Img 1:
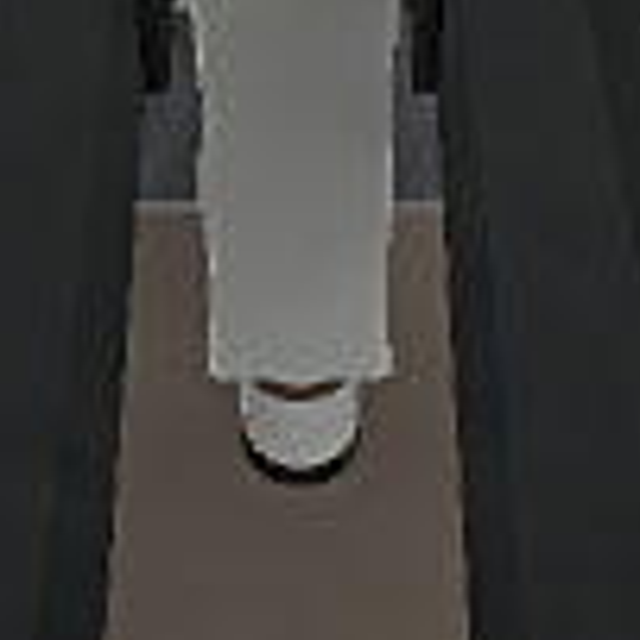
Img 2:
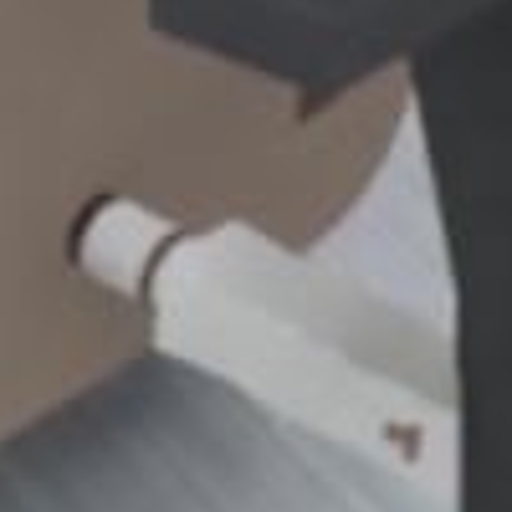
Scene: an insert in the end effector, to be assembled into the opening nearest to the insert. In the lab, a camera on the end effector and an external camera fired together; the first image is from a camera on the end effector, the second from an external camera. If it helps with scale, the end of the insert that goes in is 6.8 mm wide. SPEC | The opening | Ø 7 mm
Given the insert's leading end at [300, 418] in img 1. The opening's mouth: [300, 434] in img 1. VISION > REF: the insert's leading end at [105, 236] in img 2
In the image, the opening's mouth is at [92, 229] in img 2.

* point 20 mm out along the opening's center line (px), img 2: [279, 328]
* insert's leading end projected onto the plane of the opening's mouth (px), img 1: [300, 434]
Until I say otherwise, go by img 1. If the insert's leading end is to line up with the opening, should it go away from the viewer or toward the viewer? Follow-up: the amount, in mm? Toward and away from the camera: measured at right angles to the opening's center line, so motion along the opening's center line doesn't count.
0 mm
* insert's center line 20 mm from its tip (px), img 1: [297, 185]
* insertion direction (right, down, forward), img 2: [-0.74, -0.44, 0.51]
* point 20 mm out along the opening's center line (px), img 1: [300, 205]
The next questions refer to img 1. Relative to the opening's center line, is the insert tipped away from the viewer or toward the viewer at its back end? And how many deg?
0.0°
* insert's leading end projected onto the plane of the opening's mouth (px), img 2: [92, 229]
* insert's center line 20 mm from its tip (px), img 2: [295, 335]
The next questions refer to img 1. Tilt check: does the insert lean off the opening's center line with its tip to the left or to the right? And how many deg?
0.4° right
